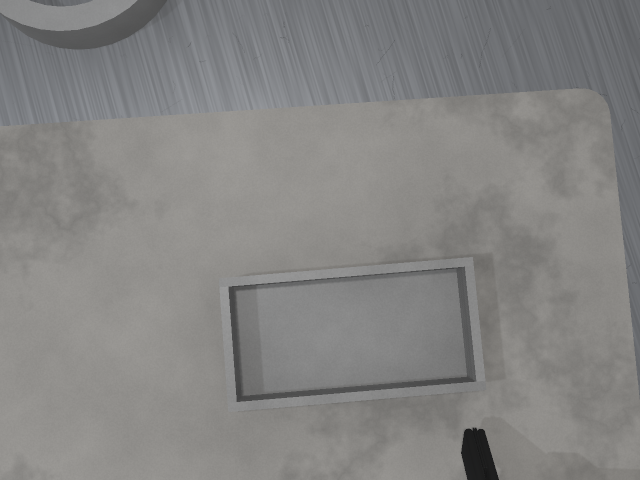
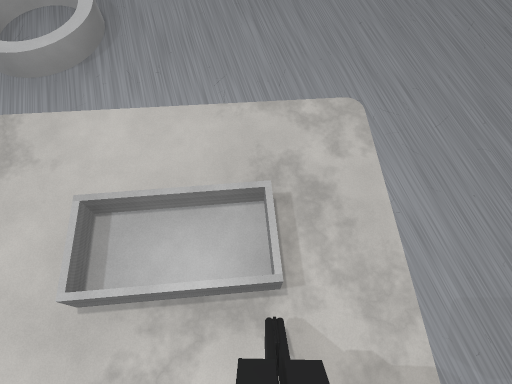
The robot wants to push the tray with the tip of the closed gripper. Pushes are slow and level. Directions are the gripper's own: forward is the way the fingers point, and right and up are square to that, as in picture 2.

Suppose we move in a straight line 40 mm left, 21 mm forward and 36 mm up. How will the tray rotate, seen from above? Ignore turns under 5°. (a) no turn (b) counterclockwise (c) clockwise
b
